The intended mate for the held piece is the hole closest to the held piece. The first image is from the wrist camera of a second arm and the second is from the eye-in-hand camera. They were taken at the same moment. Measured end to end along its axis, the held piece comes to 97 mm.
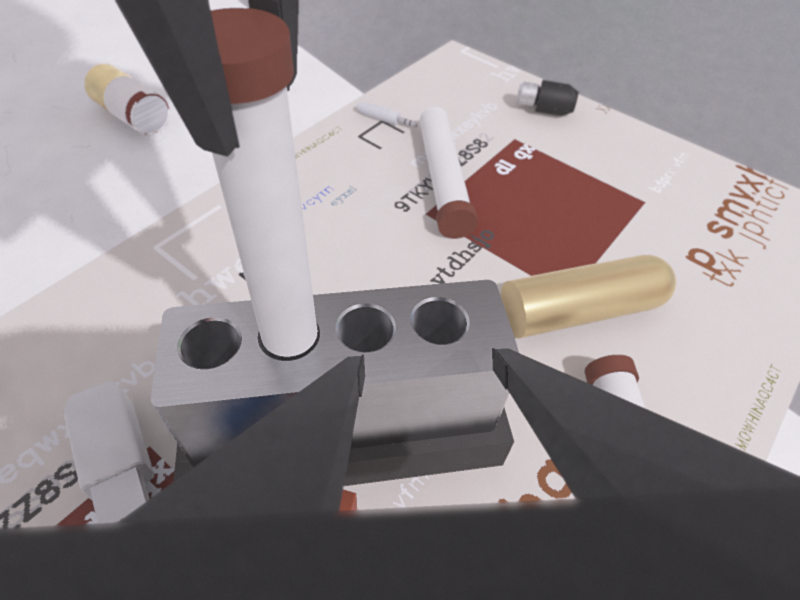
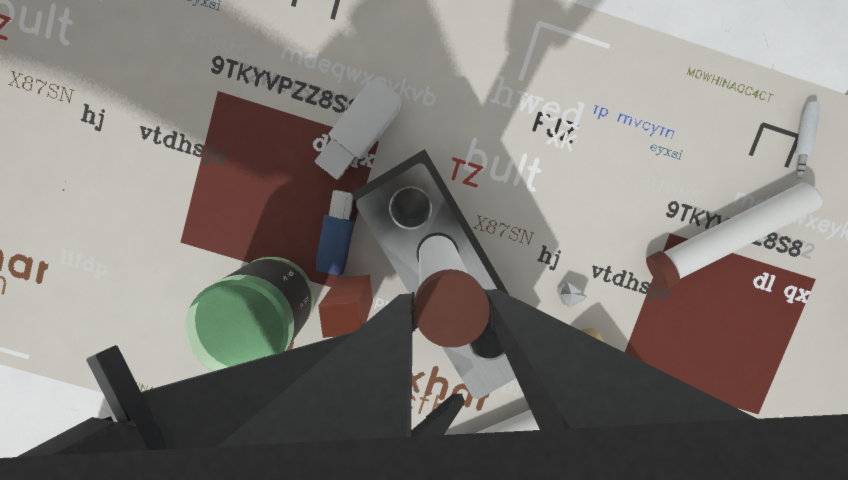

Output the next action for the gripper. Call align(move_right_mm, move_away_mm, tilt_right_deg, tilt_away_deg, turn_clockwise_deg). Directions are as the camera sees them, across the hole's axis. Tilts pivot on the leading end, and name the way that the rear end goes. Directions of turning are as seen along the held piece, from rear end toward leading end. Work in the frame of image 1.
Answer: align(-0.2, 0.2, 0, 0, 0)
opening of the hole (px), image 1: (289, 334)
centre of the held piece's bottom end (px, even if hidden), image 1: (289, 334)
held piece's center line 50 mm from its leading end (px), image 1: (267, 220)
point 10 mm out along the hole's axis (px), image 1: (285, 316)
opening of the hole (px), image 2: (437, 253)
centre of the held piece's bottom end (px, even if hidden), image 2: (437, 254)
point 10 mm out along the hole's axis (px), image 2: (438, 257)
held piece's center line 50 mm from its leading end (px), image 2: (443, 276)
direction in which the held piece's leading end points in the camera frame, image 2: [-0.01, -0.14, 0.99]
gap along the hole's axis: 0.2 mm
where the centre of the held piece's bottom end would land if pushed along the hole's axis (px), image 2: (437, 254)
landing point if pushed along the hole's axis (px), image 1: (289, 335)
